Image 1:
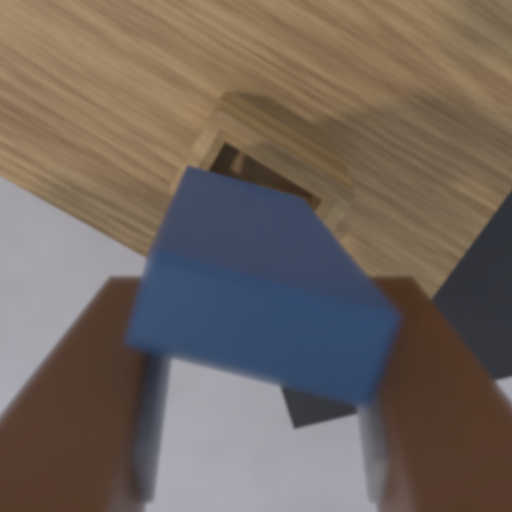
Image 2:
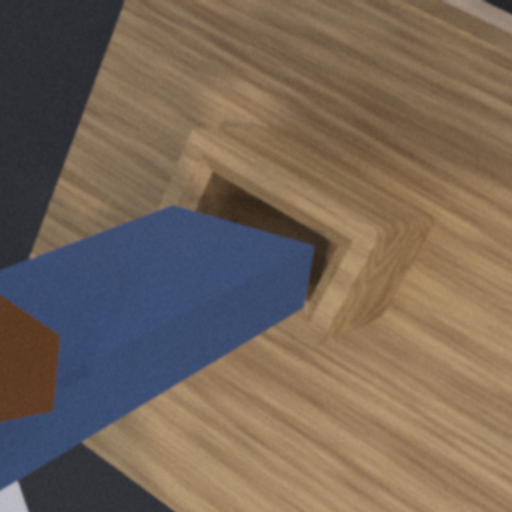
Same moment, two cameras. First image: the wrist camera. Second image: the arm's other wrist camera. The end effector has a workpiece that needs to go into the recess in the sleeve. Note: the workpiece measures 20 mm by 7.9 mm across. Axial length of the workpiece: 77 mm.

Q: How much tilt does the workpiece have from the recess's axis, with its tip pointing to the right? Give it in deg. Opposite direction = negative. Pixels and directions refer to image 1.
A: -4.8
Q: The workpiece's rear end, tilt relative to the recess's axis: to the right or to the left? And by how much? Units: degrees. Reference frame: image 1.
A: right, 4.8 degrees
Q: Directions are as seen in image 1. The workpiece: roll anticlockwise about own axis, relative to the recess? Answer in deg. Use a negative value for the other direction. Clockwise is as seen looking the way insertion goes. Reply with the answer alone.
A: 14.6
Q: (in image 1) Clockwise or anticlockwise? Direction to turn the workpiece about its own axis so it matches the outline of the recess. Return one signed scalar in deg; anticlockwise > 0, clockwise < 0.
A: -14.6
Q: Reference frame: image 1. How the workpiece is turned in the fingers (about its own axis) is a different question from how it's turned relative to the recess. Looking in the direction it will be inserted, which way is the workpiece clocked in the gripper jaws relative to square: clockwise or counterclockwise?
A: Clockwise
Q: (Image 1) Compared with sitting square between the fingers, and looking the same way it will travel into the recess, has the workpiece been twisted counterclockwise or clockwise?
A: clockwise
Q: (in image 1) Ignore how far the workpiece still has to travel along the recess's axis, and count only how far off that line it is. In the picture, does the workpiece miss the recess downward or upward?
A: It misses upward in the picture.
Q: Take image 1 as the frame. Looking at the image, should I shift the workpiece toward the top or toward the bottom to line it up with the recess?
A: Shift it toward the bottom of the image.
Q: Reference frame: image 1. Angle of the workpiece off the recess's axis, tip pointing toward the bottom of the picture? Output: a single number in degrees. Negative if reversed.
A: 8.1
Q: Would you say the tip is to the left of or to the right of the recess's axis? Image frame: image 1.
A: left
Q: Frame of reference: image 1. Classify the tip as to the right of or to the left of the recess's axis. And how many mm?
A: left, 3.5 mm
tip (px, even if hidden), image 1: (238, 203)
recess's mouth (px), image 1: (261, 193)
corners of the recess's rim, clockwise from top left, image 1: (224, 143), (323, 202), (297, 241), (200, 184)
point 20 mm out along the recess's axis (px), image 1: (258, 225)
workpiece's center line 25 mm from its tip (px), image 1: (243, 227)
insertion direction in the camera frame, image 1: [0.03, -0.35, 0.93]
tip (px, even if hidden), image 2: (240, 253)
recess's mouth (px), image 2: (253, 237)
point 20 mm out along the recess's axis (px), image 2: (181, 251)
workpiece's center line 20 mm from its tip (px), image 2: (148, 297)
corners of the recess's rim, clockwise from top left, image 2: (206, 171), (332, 246), (302, 304), (180, 228)
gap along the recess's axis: 11.5 mm
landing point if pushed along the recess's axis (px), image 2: (278, 245)
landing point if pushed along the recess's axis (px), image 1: (242, 186)
